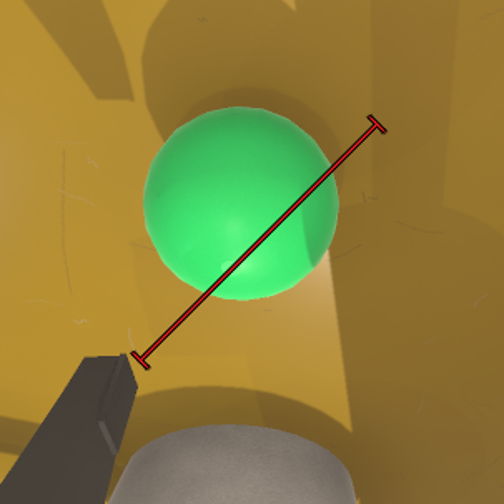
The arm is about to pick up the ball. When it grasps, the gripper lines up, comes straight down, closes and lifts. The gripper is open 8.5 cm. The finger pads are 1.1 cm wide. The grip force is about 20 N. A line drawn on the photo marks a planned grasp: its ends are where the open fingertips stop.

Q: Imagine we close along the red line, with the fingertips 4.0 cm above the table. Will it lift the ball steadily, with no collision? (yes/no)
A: no
